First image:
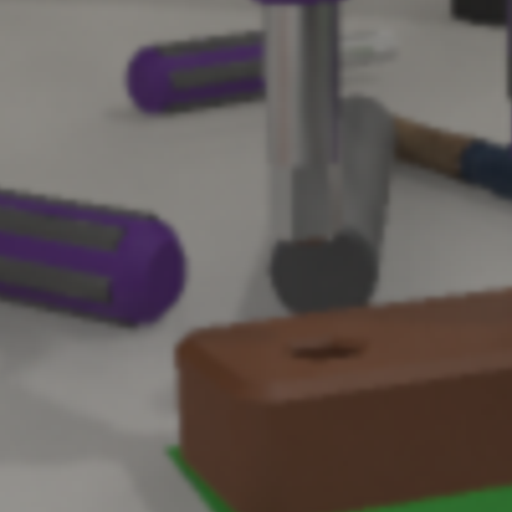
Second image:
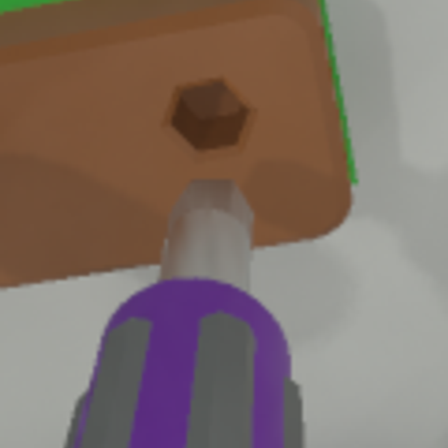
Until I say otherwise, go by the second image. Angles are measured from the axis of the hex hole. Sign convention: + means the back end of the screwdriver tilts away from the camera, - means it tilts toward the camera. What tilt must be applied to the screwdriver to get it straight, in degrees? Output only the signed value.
+2
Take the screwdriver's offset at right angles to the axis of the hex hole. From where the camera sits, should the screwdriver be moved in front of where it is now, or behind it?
in front
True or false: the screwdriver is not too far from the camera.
False
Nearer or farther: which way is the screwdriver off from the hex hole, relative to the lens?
Farther
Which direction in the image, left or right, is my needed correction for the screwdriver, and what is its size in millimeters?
Left, 1.4 mm
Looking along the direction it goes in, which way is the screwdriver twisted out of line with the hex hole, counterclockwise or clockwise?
It's twisted 13° clockwise out of line.
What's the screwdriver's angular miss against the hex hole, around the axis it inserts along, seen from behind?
13 degrees clockwise
